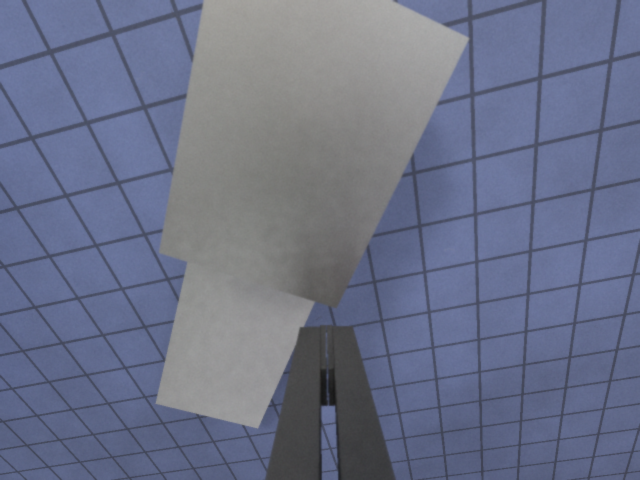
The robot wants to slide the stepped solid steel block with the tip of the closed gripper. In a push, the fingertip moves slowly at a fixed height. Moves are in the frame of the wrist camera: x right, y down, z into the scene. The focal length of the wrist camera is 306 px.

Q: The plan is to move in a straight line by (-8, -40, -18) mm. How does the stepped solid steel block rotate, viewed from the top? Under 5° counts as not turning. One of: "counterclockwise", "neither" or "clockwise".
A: counterclockwise

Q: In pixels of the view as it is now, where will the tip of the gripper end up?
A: (298, 218)

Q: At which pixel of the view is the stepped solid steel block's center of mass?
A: (275, 215)

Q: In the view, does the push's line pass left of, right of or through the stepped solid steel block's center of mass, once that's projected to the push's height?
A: Right of it

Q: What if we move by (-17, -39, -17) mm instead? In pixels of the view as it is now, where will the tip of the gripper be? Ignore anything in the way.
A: (267, 221)

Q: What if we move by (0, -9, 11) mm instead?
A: (326, 308)

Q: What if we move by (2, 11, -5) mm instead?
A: (334, 383)
